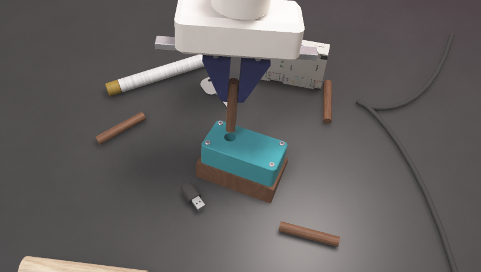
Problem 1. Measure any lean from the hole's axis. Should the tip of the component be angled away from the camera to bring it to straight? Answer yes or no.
yes
